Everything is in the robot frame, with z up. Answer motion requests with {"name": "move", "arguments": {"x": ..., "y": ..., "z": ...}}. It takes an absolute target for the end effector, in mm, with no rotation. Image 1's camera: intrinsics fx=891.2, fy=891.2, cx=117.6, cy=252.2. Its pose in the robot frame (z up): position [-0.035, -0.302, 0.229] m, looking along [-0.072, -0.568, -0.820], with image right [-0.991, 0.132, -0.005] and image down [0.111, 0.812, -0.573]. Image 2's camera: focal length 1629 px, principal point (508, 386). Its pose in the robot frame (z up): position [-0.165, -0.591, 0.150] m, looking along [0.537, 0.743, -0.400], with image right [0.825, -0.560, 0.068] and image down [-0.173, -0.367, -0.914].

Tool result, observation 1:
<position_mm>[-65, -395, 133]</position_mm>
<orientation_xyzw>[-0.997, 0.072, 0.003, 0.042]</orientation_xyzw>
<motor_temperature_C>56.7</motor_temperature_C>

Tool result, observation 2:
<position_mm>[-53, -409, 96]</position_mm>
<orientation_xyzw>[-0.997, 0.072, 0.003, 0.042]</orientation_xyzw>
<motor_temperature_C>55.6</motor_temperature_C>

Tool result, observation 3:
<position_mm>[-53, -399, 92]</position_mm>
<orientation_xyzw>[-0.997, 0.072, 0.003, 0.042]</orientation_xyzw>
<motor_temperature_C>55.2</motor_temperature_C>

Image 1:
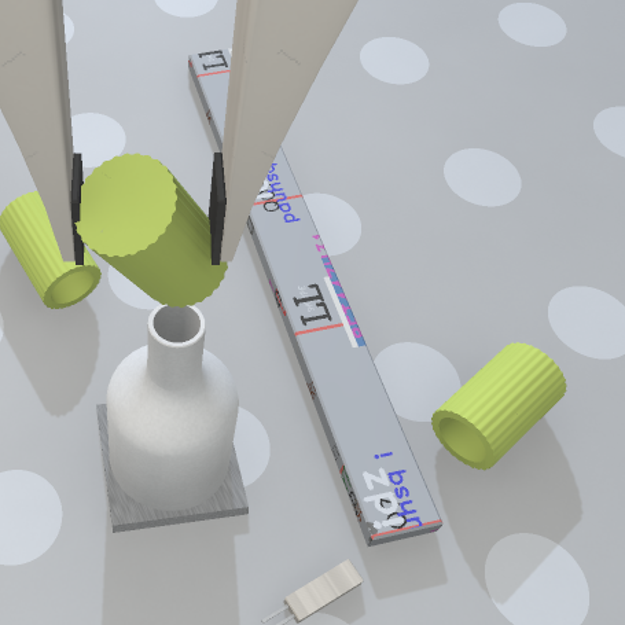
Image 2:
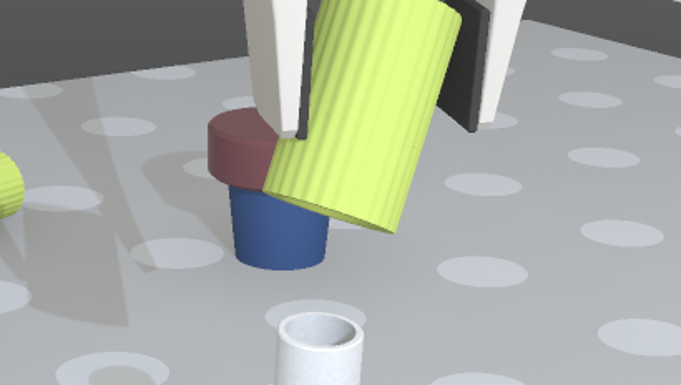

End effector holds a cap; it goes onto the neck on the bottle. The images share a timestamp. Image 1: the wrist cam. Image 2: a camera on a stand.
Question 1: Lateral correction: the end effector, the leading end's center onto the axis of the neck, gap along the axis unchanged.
{"name": "move", "arguments": {"x": -52, "y": -398, "z": 92}}
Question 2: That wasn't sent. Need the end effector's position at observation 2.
[-53, -409, 96]
